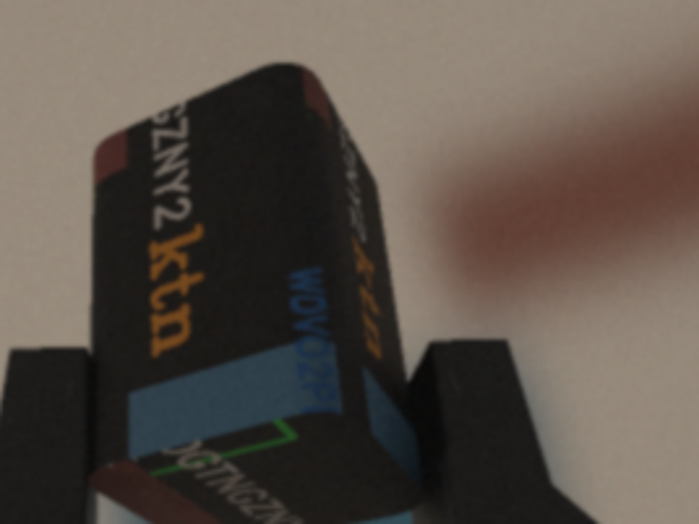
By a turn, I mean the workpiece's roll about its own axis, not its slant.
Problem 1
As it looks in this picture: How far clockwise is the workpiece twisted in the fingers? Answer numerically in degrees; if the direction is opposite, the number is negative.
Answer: -30
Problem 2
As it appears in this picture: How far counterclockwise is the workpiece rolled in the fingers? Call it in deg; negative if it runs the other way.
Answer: 30
